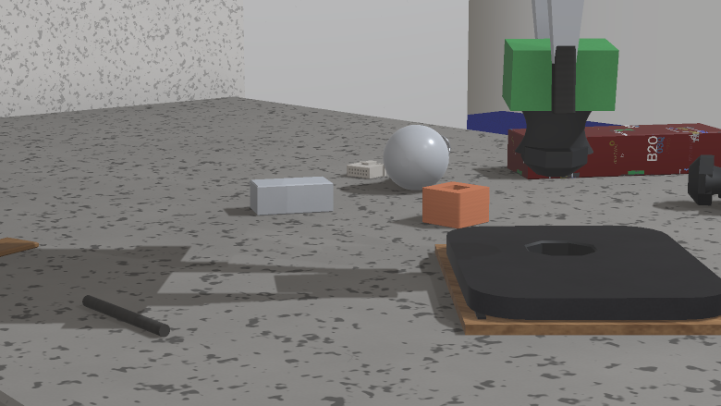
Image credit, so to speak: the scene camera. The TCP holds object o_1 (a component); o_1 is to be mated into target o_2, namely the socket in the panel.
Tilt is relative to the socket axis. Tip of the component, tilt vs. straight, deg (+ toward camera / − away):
-5.7°
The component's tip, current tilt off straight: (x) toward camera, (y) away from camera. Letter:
y
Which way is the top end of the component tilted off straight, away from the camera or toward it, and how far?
Toward the camera, 5.7 degrees
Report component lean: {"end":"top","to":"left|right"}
{"end":"top","to":"right"}
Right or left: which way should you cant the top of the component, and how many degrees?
Left, 1.6 degrees
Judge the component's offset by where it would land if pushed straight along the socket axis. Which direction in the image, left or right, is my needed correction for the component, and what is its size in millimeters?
Right, 4.0 mm
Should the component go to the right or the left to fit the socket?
It should go to the right.
